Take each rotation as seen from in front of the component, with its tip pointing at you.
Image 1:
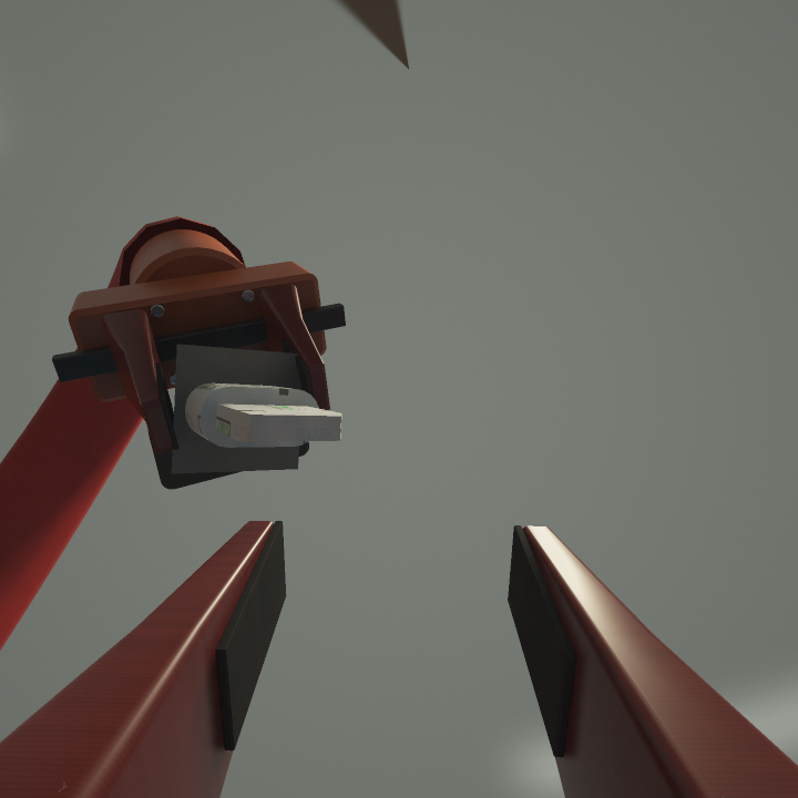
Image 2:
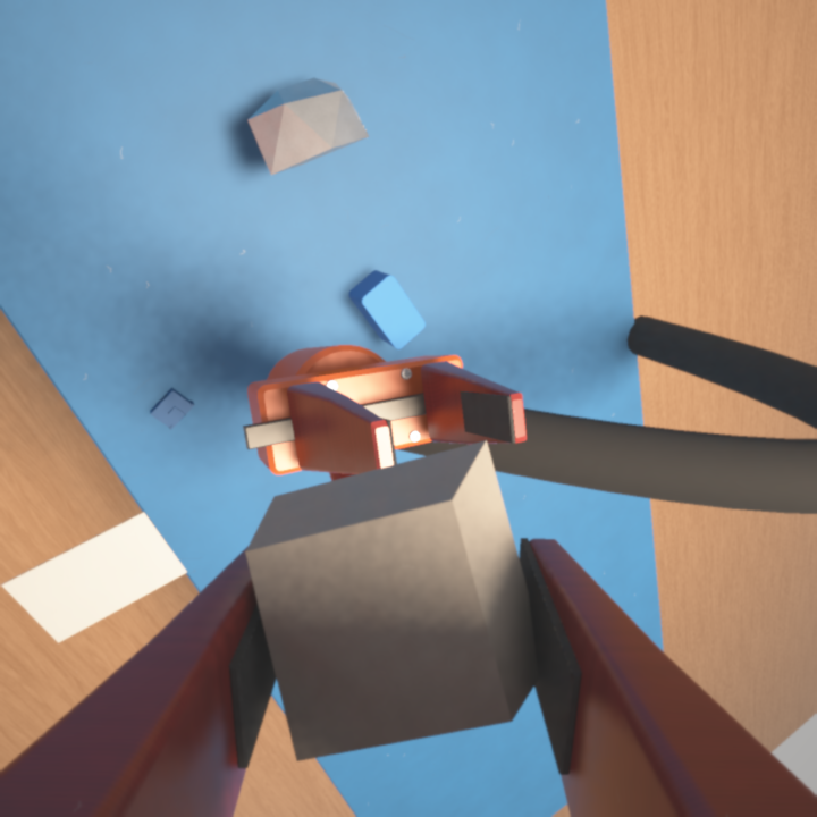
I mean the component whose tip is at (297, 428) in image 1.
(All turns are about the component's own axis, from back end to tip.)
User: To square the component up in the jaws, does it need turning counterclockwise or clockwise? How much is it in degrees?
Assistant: counterclockwise, 16.2°
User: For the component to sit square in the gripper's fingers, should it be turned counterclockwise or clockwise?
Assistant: counterclockwise
